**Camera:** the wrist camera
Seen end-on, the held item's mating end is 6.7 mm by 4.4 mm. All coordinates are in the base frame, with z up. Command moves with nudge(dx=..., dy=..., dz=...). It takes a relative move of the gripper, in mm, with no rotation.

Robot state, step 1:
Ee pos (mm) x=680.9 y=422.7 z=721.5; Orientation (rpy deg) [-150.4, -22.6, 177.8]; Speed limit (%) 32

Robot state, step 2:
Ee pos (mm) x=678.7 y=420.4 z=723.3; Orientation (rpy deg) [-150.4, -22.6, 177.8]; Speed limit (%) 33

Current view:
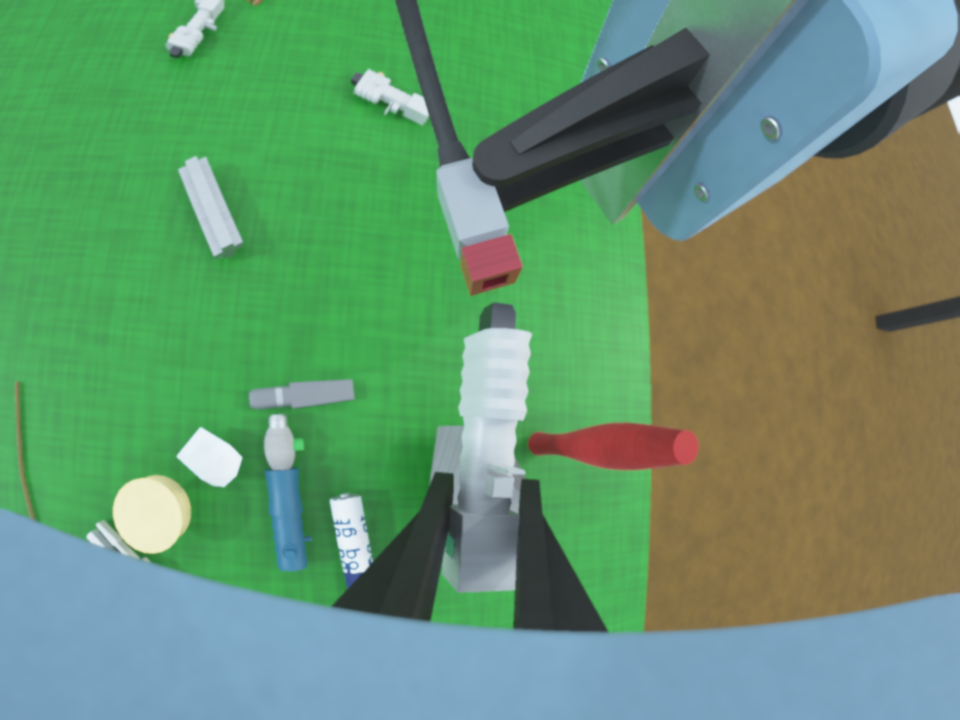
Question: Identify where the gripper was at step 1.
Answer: x=680.9 y=422.7 z=721.5
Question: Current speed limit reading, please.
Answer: 33%
